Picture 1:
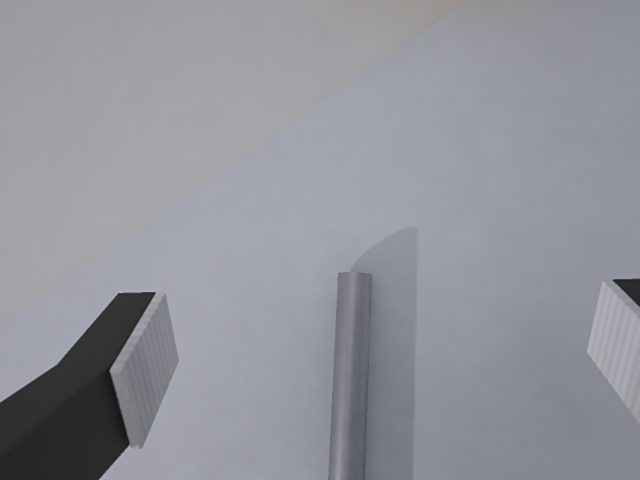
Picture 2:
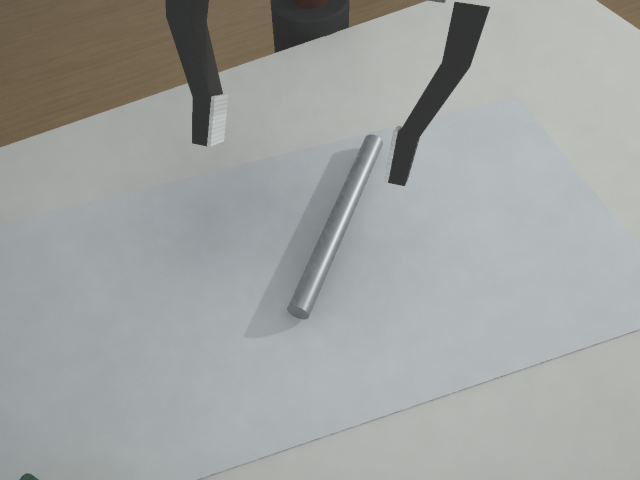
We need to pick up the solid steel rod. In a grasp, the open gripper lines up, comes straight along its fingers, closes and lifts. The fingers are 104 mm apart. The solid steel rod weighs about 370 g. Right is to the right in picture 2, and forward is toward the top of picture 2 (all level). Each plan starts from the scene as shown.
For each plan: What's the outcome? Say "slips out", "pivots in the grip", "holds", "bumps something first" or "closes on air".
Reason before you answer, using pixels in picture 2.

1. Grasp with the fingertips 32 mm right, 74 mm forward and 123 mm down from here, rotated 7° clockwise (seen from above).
Open fingertips: [288, 181] and [404, 217]
Their height above the table: 22 mm
Way in: clear.
The fingers overlap it by 2 mm from their tips.
They meet a corner or a slope.
That's too steep for friction to hold.
Answer: slips out

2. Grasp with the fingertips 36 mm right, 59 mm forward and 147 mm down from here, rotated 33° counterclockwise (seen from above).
Open fingertips: [291, 245] and [407, 215]
Their height above the table: -2 mm
Way in: a finger hits the table at [273, 235].
Answer: bumps something first

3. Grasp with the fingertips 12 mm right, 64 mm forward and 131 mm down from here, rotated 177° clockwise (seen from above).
Open fingertips: [261, 203] and [383, 224]
Their height above the table: 14 mm
Way in: clear.
The fingers overlap it by 12 mm from their tips.
Width at the pads: 18 mm
Once gripped, the pads press on it about 15° from head-on.
Weight: about 370 g
Center of mass: [339, 218]
The pads can hold that.
Answer: holds

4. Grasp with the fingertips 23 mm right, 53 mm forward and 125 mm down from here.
Open fingertips: [274, 207] and [397, 233]
Their height above the table: 20 mm
Way in: clear.
The fingers overlap it by 4 mm from their tips.
They meet a corner or a slope.
That's too steep for friction to hold.
Answer: slips out

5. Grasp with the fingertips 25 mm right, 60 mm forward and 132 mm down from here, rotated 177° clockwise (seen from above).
Open fingertips: [276, 208] and [398, 229]
Their height above the table: 12 mm
Way in: clear.
The fingers overlap it by 14 mm from their tips.
Width at the pads: 18 mm
Once gripped, the pads press on it about 10° from head-on.
Weight: about 370 g
Center of mass: [339, 218]
The pads can hold that.
Answer: holds

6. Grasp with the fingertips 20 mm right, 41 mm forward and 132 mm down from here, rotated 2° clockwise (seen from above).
Open fingertips: [271, 222] and [394, 252]
Their height above the table: 13 mm
Way in: clear.
The fingers overlap it by 13 mm from their tips.
Width at the pads: 17 mm
Once gripped, the pads press on it head-on.
Weight: about 370 g
Center of mass: [339, 218]
The pads can hold that.
Answer: holds
